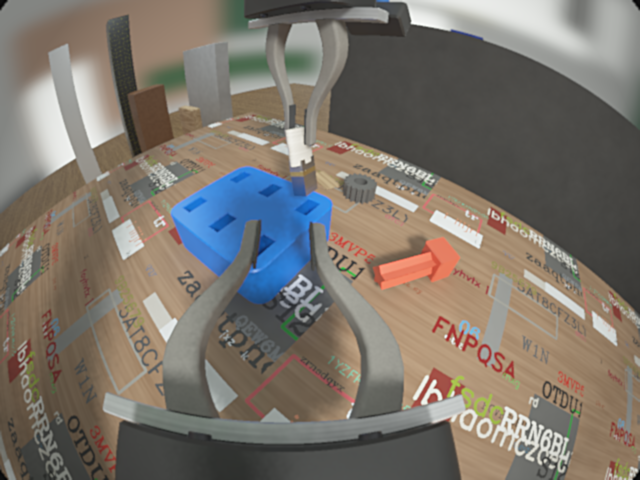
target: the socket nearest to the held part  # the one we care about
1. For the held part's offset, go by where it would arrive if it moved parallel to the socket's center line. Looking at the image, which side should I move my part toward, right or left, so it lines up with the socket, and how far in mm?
Right, 1 mm
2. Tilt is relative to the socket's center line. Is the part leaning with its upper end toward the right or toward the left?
Its upper end is leaning toward the left.
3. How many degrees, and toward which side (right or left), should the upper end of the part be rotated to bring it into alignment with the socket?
8.8° to the right
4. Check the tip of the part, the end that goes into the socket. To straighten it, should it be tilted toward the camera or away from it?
Away from it
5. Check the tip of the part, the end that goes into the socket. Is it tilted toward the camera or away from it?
Toward the camera
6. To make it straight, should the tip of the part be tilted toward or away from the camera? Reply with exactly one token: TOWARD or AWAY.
AWAY
